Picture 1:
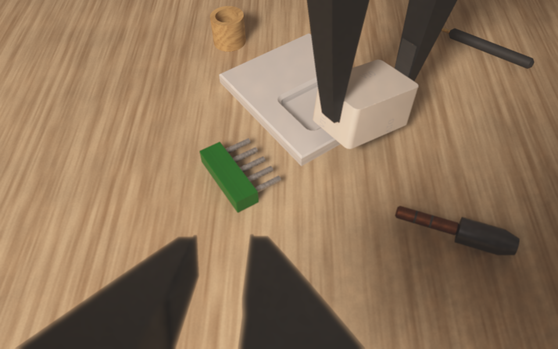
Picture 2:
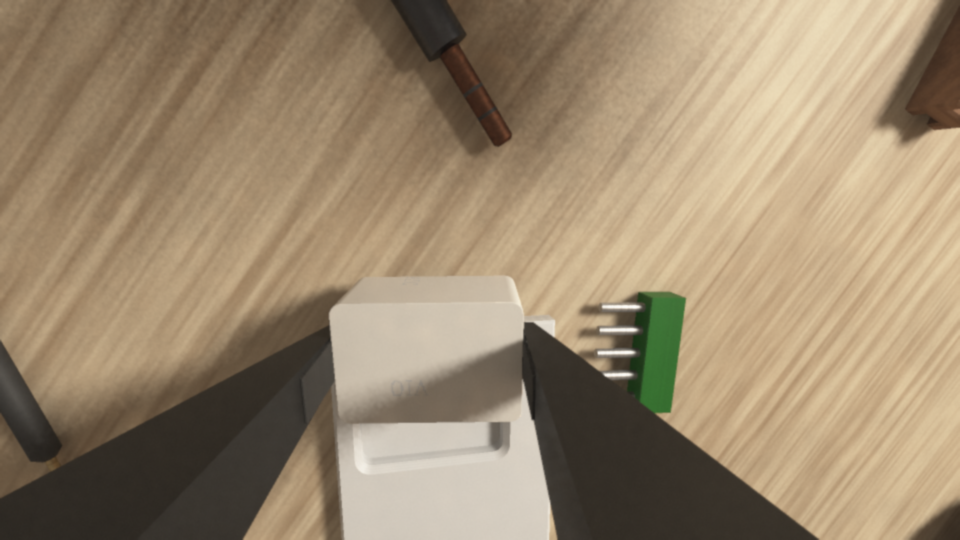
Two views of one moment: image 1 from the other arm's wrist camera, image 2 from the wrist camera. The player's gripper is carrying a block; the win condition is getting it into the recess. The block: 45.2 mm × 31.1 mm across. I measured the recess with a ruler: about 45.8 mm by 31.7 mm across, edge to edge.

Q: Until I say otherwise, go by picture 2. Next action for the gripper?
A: Swing the block's tail end 10.4° right, pivoting on its leading end. Shift the block 6.5 mm left and 30.3 mm away from the camera. Then guide it straight in.
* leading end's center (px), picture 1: (360, 121)
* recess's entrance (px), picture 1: (326, 97)
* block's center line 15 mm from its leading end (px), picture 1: (365, 98)
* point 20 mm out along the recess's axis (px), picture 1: (327, 70)
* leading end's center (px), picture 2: (436, 327)
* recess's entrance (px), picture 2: (433, 416)
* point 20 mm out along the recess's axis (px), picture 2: (439, 452)
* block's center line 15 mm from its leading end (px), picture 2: (432, 348)
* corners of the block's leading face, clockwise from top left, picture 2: (355, 277), (514, 275), (513, 375), (363, 377)
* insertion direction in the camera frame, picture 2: [-0.18, -0.18, 0.97]
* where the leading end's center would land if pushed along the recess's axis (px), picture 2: (435, 322)
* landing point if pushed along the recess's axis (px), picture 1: (359, 128)
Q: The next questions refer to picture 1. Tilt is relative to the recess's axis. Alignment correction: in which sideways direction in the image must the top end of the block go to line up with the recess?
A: Left
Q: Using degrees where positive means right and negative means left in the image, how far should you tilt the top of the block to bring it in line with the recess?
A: -5.0°
